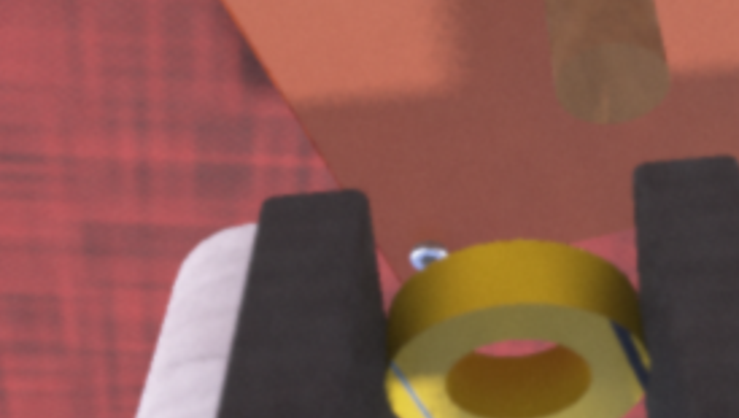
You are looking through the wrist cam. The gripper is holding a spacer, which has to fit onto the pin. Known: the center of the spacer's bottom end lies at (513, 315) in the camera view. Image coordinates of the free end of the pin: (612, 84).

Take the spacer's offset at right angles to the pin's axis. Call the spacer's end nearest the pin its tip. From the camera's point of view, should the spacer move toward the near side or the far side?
Toward the near side.
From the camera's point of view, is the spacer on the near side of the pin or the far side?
The far side.
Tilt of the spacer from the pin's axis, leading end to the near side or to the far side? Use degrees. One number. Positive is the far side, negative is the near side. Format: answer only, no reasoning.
0.0
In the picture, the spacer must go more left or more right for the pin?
More right
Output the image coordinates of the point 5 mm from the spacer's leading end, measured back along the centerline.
(518, 380)
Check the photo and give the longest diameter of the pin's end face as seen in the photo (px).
116 px
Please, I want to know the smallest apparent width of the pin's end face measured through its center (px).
79 px
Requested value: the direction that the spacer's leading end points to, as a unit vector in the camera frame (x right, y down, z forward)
[-0.05, -0.63, 0.78]
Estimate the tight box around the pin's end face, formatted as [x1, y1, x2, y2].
[555, 43, 670, 123]
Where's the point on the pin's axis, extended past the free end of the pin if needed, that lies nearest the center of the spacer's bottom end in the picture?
(647, 290)
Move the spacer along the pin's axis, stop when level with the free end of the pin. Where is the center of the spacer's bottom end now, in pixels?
(497, 108)
